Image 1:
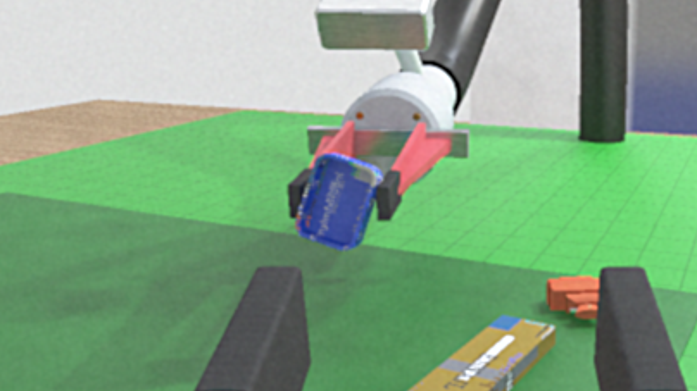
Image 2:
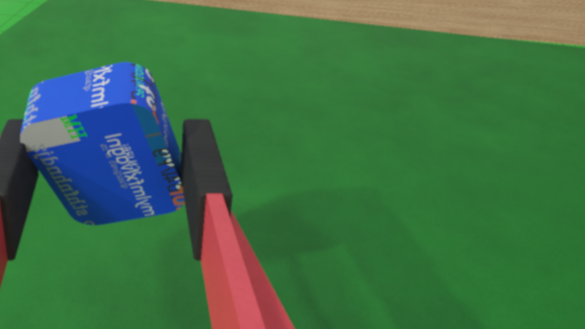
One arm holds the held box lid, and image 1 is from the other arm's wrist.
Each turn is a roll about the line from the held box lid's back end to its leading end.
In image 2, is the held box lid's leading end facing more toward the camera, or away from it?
Away
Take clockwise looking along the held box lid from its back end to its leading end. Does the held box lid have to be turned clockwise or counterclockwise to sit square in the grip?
Clockwise
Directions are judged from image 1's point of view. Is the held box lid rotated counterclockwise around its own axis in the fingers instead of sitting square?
No
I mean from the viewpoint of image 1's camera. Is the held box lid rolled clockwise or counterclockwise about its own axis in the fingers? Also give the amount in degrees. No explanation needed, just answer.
Clockwise, 17°
